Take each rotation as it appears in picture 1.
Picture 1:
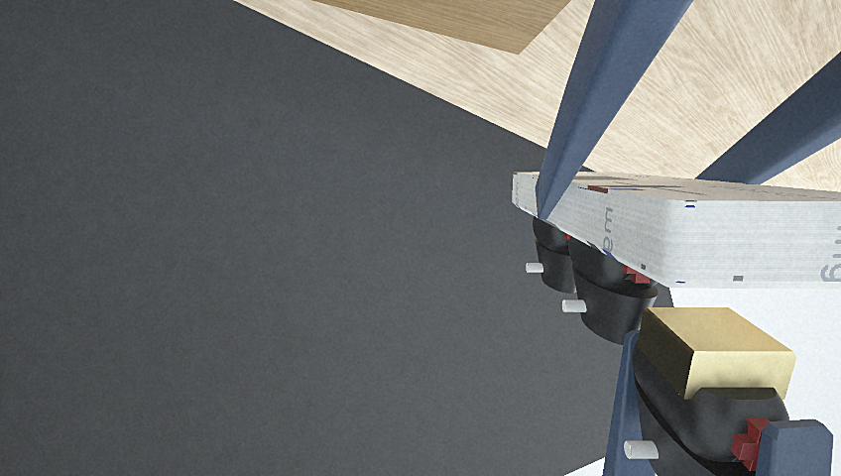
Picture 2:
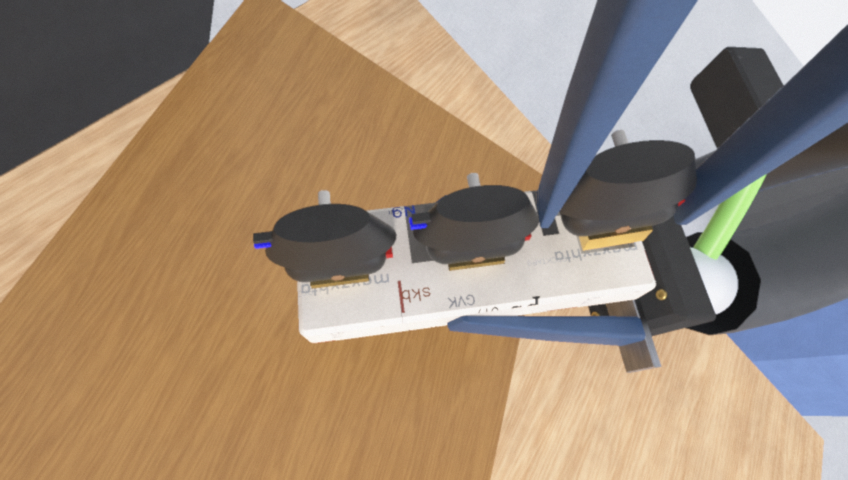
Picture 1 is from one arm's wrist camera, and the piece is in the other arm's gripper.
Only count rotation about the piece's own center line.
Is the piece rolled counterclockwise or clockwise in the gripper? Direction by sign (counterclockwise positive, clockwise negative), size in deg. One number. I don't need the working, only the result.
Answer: -6.2

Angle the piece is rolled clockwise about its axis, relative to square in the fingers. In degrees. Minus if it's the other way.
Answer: 6.2

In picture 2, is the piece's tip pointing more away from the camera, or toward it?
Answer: away
